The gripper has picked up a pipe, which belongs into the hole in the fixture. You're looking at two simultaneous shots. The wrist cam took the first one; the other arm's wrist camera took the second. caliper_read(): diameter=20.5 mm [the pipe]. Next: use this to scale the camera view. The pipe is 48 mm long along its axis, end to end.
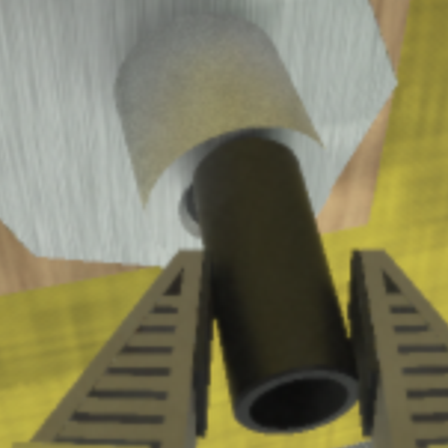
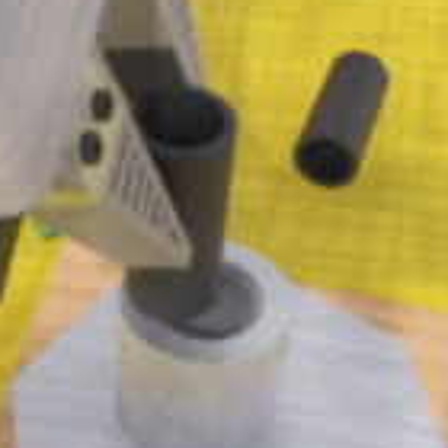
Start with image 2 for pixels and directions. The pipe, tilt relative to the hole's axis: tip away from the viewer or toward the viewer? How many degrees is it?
Away, 6°
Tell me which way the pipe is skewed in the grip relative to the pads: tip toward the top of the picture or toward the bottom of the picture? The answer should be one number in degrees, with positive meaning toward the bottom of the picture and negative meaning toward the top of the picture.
10
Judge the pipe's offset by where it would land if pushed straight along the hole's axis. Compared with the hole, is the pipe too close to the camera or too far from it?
Too far
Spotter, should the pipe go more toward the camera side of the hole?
Yes
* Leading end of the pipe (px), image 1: (246,178)
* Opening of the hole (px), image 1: (241,199)
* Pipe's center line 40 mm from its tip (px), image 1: (288,360)
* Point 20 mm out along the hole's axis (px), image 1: (271,279)
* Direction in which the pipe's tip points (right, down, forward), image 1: [-0.18, -0.71, 0.69]
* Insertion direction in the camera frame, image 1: [-0.28, -0.69, 0.67]
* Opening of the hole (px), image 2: (206,297)
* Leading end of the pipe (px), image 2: (171,283)
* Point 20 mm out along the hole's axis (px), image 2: (214,228)
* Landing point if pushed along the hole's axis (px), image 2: (170,289)
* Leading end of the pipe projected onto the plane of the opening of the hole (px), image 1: (244,171)
